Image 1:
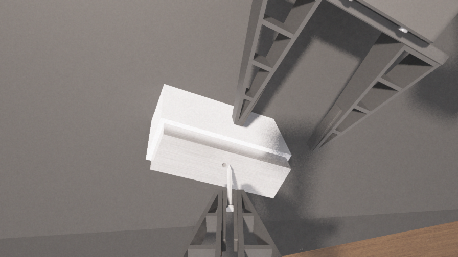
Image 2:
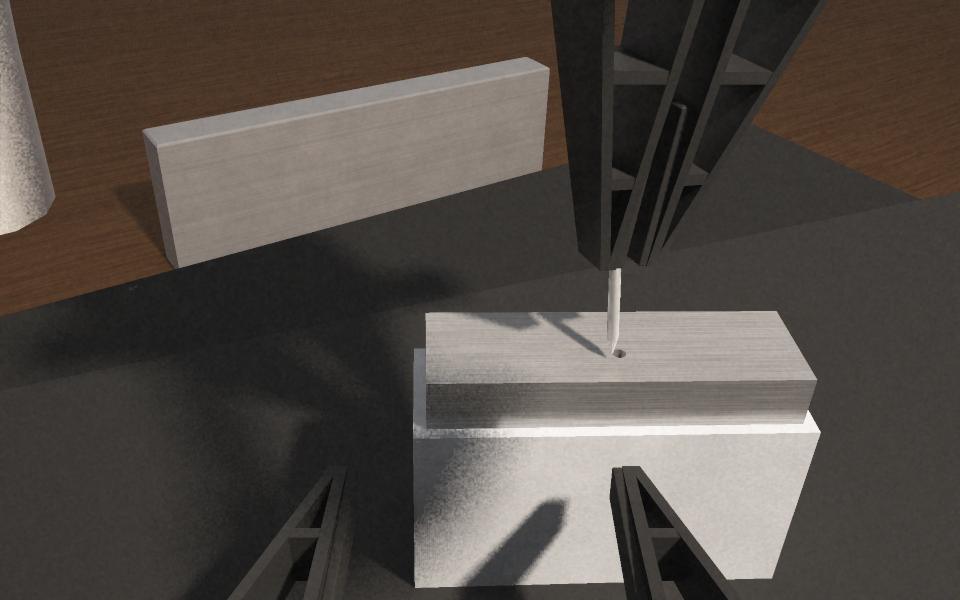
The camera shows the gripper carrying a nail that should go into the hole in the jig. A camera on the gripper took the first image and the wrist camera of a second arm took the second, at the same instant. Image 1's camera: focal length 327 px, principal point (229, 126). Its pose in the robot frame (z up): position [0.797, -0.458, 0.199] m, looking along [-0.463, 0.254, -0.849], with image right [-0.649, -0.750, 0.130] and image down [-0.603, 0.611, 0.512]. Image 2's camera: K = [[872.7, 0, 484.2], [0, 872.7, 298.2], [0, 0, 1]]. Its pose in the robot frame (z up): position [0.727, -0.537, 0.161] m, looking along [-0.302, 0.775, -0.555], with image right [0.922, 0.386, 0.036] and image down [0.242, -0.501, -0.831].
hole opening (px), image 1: (224, 165)
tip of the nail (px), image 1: (229, 164)
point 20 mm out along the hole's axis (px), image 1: (228, 189)
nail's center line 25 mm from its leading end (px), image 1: (229, 206)
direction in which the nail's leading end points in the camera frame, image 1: [-0.01, -0.75, 0.66]
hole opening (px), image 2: (619, 353)
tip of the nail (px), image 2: (612, 353)
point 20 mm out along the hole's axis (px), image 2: (632, 268)
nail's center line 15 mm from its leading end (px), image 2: (614, 279)
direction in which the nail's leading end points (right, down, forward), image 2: [0.00, 0.97, 0.26]
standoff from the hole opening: 1.6 mm
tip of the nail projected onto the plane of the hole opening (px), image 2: (611, 359)
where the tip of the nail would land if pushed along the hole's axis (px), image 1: (228, 163)
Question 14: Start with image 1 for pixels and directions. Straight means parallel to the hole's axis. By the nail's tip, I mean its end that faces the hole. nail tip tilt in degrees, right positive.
9
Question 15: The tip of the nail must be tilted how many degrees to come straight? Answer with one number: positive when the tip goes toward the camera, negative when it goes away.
-17°
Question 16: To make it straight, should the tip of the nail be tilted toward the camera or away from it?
The tip should be tilted 17° away from the camera.
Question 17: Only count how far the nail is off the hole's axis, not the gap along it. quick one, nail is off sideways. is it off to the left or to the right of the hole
to the right
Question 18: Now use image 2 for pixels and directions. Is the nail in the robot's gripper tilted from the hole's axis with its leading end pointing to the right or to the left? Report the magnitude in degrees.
right, 6°
